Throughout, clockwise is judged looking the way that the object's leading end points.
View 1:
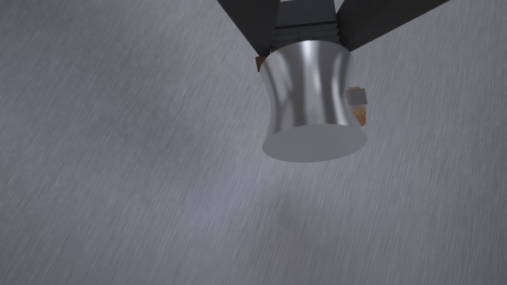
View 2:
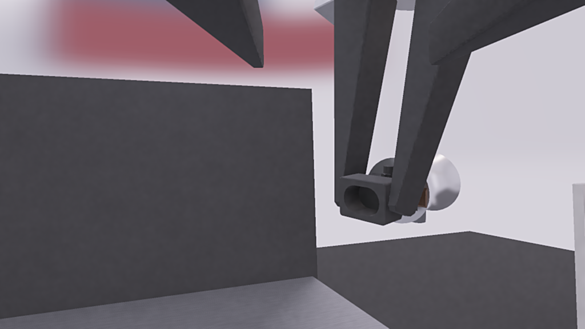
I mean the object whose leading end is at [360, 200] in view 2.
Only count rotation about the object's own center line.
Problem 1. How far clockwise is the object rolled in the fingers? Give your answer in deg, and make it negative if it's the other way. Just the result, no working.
-7
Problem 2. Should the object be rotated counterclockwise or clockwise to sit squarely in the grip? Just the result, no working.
clockwise
